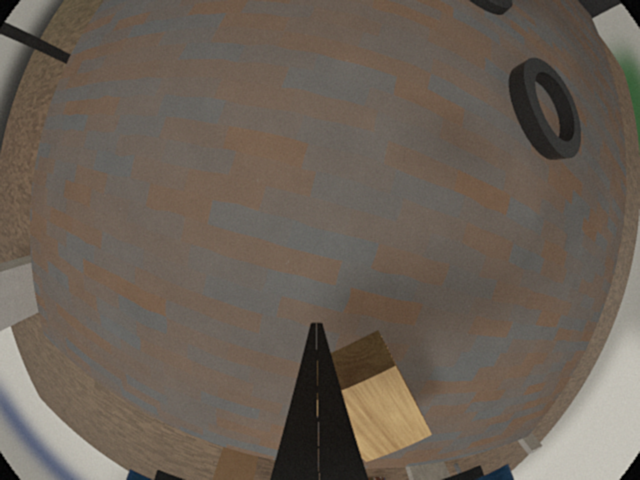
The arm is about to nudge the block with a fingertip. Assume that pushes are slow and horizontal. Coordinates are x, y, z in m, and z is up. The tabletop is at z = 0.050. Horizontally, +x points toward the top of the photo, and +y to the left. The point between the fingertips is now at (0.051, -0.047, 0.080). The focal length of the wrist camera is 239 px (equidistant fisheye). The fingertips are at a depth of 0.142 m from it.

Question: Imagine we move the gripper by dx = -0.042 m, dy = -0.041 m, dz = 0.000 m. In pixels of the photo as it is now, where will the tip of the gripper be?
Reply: (375, 372)

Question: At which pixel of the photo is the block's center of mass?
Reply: (373, 404)

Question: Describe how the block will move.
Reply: It slides, and turns clockwise by about 10° (seen from above).

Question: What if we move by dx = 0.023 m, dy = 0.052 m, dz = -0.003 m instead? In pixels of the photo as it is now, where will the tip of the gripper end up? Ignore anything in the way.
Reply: (234, 288)

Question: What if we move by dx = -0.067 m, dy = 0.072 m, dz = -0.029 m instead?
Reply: (235, 371)

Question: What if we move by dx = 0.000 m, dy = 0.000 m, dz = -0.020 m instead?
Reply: (317, 312)

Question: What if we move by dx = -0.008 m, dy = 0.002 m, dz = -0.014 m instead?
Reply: (313, 326)

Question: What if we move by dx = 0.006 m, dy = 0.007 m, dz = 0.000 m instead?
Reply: (305, 317)

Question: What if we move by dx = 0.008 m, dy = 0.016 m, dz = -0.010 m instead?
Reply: (292, 307)

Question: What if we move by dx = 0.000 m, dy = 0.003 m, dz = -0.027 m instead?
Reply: (312, 307)
